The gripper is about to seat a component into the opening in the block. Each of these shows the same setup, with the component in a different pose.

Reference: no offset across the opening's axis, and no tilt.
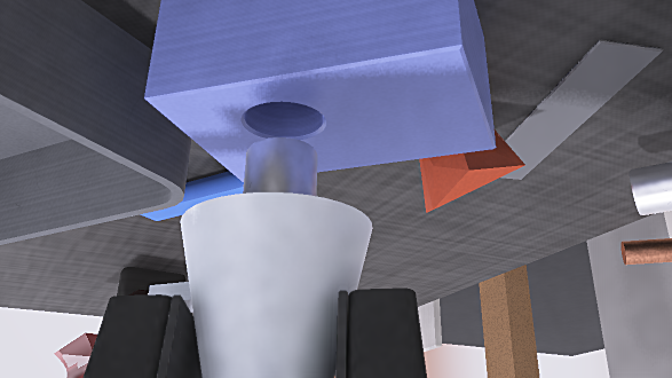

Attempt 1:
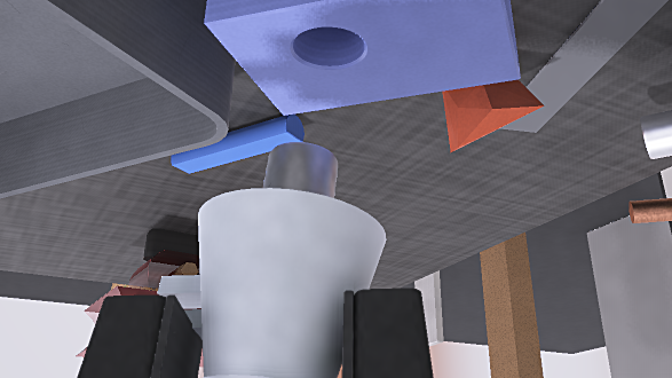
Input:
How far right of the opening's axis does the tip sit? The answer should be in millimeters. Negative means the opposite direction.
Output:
-4.0
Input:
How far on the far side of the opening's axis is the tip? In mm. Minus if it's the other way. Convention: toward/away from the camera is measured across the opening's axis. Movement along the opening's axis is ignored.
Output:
-0.7
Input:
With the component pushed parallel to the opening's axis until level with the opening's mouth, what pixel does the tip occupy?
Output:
(308, 46)

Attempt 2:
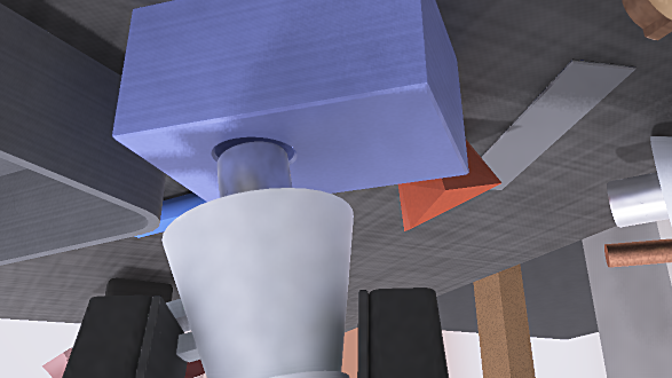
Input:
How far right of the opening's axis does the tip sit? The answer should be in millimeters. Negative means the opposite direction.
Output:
-0.4
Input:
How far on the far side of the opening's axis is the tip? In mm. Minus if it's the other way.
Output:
-1.6
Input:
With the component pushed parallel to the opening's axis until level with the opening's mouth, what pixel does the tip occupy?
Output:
(252, 151)

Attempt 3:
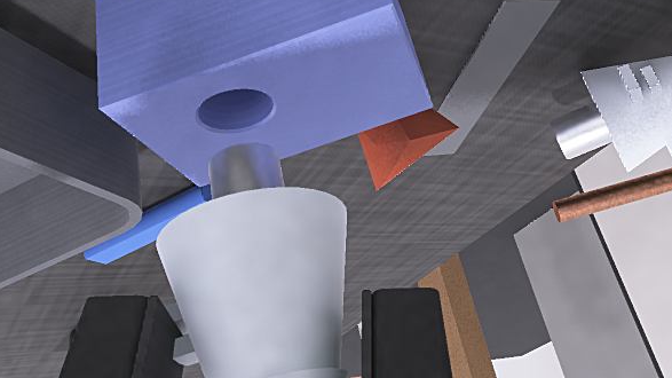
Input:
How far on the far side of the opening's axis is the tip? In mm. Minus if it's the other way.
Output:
-2.9
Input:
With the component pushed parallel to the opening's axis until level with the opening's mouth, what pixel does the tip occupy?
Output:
(235, 103)

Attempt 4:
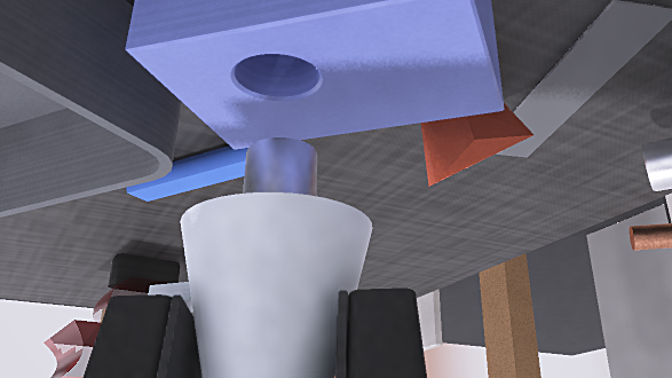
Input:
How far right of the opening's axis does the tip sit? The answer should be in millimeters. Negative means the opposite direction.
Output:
1.7
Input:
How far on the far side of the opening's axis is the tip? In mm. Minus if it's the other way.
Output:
11.5
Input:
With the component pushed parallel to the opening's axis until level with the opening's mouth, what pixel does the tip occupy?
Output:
(284, 111)

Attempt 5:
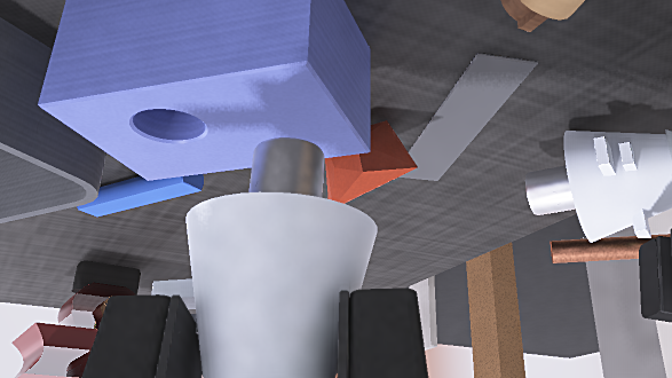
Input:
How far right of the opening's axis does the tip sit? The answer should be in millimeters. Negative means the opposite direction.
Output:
22.3
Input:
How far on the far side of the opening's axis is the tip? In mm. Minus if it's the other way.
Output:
-18.4
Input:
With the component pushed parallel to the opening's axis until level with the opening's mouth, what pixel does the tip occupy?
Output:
(293, 94)

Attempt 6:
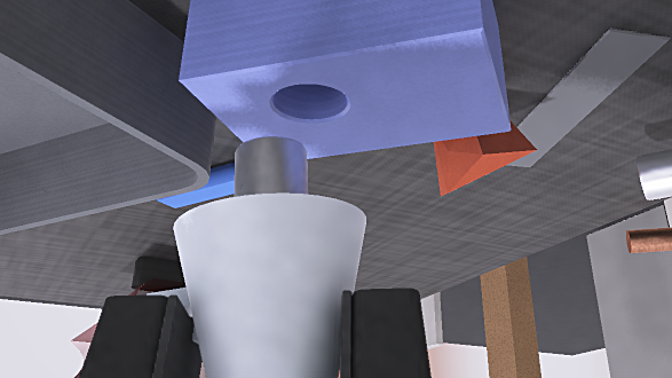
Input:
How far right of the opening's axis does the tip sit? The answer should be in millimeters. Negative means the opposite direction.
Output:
-6.6
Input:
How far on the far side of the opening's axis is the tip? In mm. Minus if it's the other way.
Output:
-3.7
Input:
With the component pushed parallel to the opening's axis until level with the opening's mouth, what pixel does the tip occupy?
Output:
(274, 93)

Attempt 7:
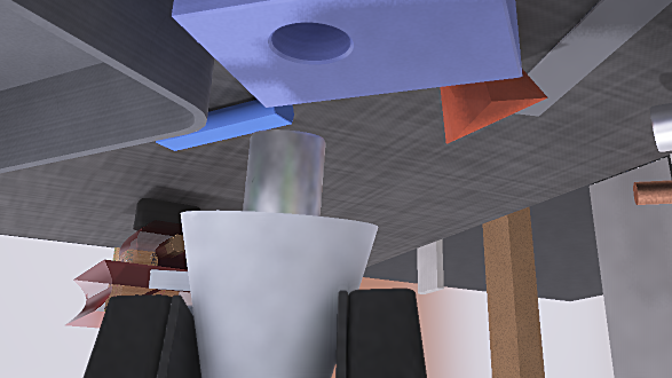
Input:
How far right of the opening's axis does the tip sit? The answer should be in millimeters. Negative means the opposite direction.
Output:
-2.9
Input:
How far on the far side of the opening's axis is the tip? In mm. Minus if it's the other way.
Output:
-0.5
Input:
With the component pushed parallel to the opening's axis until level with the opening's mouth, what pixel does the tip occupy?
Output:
(294, 42)
